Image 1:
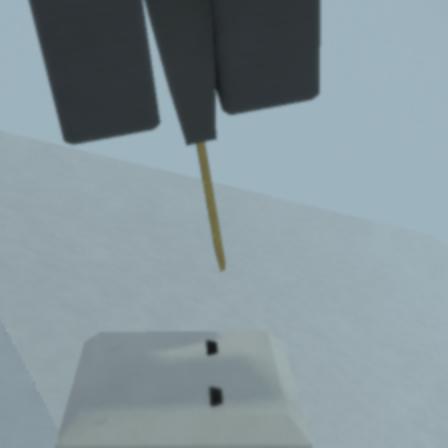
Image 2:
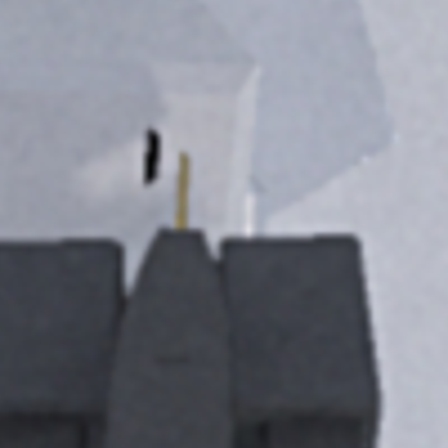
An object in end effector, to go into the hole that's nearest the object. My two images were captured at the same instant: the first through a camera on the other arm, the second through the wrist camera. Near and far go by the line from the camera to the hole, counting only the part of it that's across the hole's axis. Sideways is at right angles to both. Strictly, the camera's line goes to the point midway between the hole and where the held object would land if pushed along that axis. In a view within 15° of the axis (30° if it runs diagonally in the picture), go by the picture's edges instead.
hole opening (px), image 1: [211, 347]
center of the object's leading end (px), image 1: [221, 264]
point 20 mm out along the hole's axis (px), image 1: [214, 177]
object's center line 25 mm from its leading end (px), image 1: [182, 37]
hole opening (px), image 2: [152, 156]
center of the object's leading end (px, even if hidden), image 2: [184, 173]
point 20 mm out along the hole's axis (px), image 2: [192, 231]
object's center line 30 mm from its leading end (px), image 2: [175, 361]
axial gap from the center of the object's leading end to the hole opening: 10 mm
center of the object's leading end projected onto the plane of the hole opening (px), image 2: [165, 140]
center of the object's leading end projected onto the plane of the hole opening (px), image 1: [220, 343]
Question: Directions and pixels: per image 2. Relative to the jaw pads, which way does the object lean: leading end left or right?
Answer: right
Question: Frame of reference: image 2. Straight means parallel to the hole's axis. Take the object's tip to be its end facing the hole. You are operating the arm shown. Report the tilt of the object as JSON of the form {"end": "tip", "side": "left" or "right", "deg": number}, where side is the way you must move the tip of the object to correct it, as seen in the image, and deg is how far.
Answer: {"end": "tip", "side": "left", "deg": 13}
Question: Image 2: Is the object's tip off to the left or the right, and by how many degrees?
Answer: The right, 13°
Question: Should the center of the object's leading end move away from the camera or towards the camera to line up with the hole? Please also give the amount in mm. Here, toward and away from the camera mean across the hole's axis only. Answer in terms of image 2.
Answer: away, 1 mm
